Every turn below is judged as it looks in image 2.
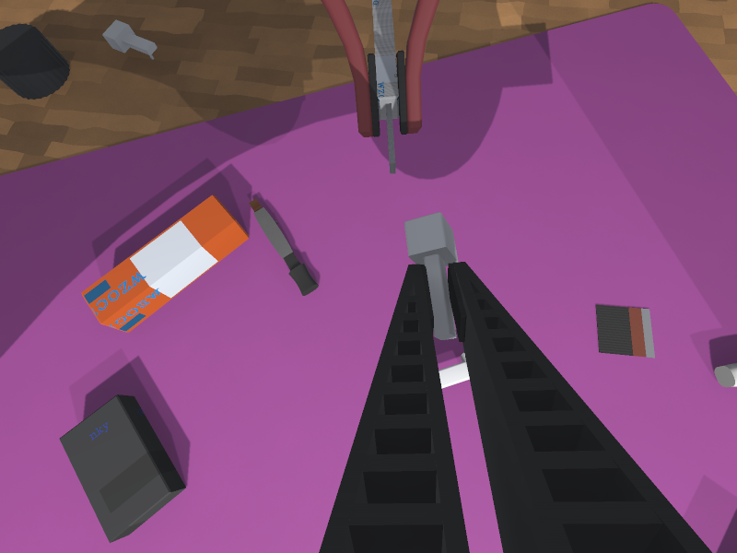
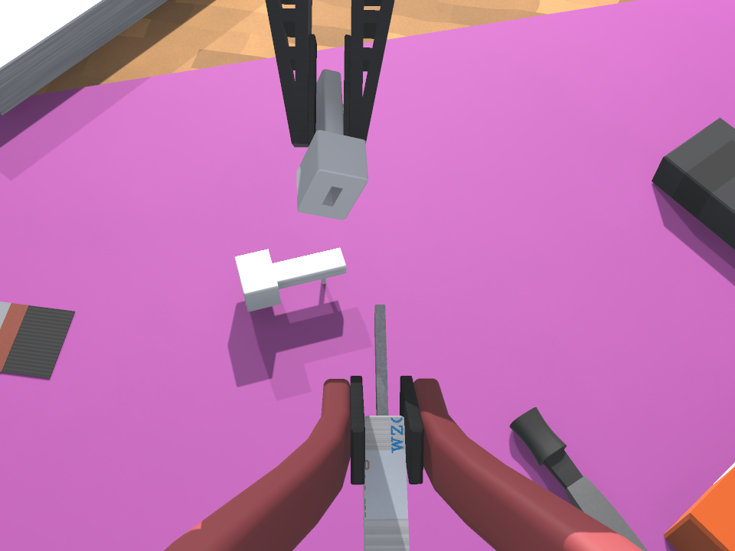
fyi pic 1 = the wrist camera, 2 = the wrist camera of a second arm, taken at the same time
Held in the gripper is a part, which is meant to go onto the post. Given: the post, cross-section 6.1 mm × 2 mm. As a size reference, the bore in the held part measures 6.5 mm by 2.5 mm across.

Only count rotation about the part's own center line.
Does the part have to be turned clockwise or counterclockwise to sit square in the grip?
counterclockwise
